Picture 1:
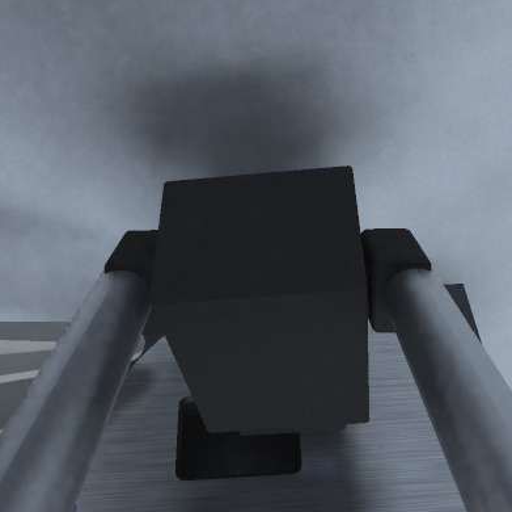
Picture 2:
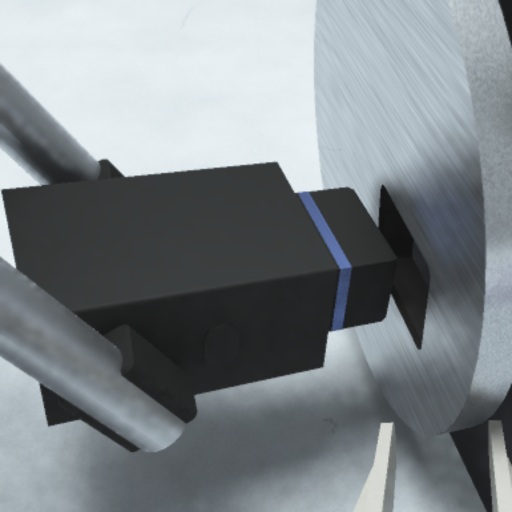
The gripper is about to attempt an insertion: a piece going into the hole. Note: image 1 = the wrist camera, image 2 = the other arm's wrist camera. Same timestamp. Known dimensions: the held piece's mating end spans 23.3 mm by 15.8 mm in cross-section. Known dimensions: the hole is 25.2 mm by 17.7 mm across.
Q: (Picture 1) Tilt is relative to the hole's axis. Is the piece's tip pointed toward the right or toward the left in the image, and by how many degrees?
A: Toward the right, 6°
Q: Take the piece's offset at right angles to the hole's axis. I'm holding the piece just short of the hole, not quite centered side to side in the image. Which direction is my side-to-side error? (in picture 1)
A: Rightward.
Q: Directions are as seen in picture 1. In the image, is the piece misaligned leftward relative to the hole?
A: No
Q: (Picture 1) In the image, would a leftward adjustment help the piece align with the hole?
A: Yes
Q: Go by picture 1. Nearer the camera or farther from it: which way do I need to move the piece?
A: Nearer the camera.
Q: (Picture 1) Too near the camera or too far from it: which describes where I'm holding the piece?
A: Too far from it.
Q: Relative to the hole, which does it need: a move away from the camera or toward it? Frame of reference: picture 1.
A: toward
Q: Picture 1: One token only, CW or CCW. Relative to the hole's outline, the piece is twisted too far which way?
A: CW
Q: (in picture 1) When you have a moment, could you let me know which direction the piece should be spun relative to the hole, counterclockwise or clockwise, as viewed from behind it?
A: Counterclockwise
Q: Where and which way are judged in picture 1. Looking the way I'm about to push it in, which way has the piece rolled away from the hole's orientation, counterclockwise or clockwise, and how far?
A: Clockwise, 2°.
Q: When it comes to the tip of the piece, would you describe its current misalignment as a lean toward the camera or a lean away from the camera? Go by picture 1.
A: Away
